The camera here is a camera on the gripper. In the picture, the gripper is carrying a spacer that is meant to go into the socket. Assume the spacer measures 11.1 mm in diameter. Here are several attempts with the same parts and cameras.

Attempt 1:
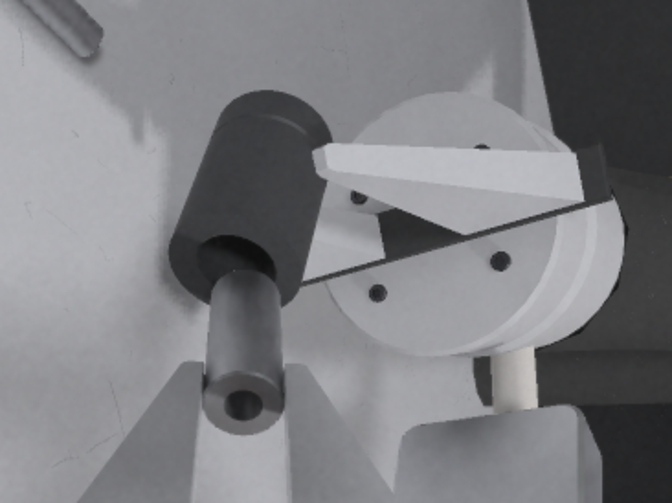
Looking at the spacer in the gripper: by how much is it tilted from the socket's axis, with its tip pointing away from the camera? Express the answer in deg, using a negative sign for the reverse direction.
19

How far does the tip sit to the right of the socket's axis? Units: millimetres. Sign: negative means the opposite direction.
3.2

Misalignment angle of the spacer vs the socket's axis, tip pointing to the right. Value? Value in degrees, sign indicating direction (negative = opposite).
-8

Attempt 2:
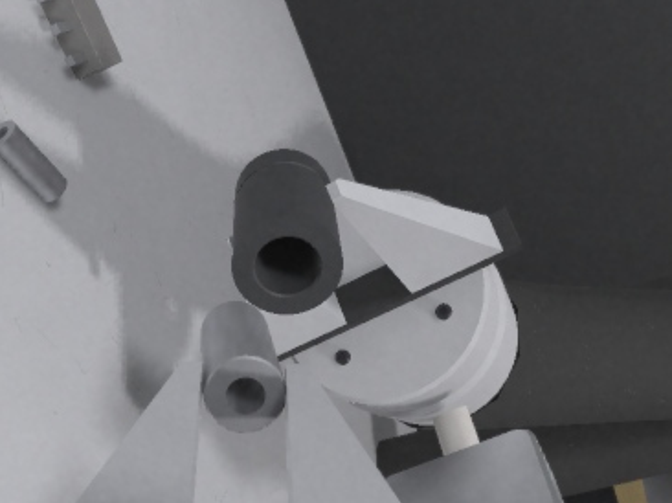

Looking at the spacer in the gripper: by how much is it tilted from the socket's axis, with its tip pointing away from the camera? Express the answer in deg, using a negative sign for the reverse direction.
17

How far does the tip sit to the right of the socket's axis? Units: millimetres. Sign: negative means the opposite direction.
-9.5

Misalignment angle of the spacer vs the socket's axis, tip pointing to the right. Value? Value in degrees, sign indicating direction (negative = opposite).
-5

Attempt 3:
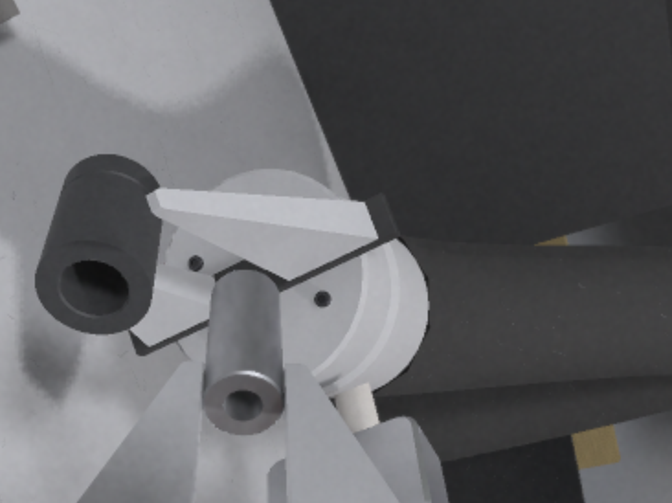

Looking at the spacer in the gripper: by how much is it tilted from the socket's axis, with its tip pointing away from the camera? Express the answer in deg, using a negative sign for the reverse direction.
6

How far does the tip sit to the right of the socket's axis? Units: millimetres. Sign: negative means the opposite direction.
26.0

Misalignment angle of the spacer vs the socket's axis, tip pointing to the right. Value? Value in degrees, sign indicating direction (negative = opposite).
2
